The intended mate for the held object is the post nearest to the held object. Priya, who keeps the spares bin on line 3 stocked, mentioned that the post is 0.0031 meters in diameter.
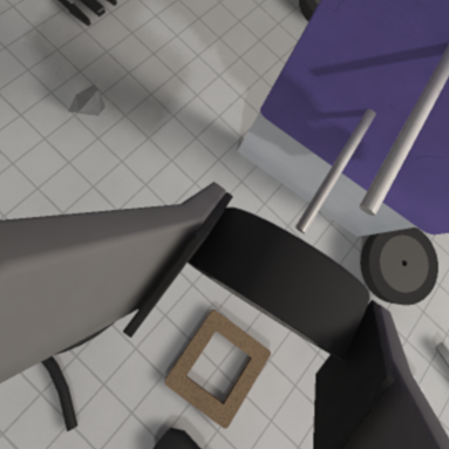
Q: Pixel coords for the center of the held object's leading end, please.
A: (294, 251)

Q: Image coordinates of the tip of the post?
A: (299, 230)

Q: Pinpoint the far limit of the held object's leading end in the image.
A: (288, 260)

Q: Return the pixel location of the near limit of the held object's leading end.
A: (303, 239)

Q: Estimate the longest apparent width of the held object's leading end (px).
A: 172 px

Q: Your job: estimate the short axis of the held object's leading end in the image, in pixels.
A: 26 px

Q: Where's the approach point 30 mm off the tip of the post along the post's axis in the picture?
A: (229, 346)

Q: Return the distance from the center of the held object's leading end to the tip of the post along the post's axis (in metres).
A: 0.0049 m

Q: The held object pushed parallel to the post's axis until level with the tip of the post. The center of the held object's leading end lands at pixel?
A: (305, 234)

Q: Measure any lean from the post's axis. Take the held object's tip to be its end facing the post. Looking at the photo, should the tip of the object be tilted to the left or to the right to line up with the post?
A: To the right.

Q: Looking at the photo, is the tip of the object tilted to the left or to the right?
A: To the left.
